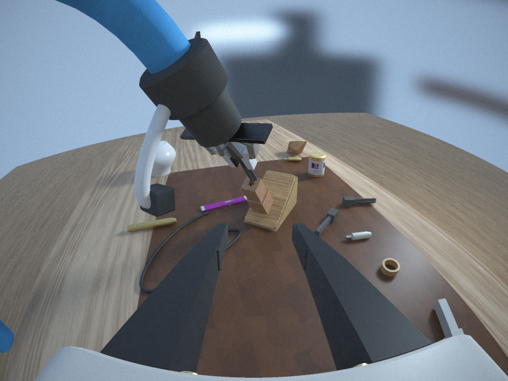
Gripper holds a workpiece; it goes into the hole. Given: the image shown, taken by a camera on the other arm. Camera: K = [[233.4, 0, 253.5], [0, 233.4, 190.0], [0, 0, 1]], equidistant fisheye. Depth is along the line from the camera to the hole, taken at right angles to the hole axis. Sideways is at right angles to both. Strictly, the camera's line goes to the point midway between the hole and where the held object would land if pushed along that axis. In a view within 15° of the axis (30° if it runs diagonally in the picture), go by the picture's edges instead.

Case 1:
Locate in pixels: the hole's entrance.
[251, 183]
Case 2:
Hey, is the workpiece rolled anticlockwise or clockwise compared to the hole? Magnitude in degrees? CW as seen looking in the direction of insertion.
Can't tell exactly from this view: probably between 21.0 degrees clockwise and 20.0 degrees anticlockwise. A closer look or another angle would help.
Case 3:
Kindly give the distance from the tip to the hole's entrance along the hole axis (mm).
6.4 mm
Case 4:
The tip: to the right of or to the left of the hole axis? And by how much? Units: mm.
right, 6.4 mm
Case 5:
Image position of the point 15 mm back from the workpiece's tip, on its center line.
[250, 172]
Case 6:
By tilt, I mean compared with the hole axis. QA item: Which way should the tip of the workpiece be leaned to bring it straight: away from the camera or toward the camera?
The tip should be leaned 9.6° away from the camera.
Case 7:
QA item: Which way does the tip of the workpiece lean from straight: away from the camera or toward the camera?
The tip leans 9.6° toward the camera.
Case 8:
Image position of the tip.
[254, 179]
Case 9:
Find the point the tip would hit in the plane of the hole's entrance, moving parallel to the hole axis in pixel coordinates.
[255, 182]
